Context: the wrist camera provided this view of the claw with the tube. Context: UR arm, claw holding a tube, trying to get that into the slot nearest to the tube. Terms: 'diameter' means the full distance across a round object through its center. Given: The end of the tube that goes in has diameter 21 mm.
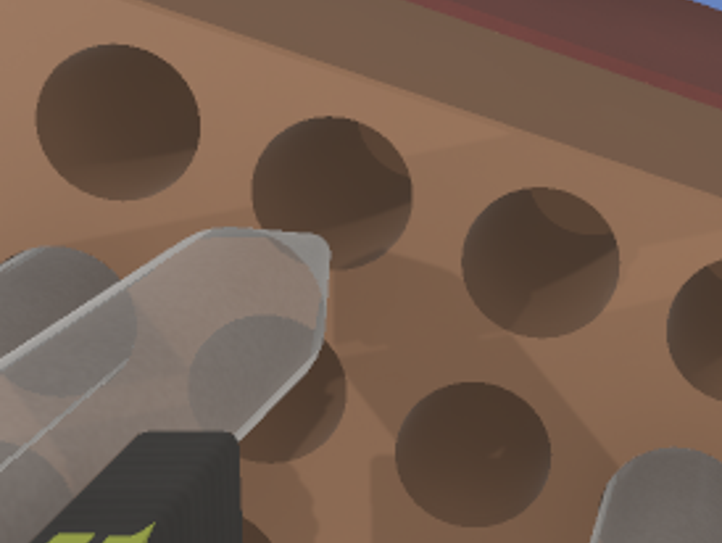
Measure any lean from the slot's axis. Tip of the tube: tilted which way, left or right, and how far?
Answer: 3° to the right
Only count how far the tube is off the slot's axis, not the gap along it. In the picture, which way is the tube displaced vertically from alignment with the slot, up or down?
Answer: Down
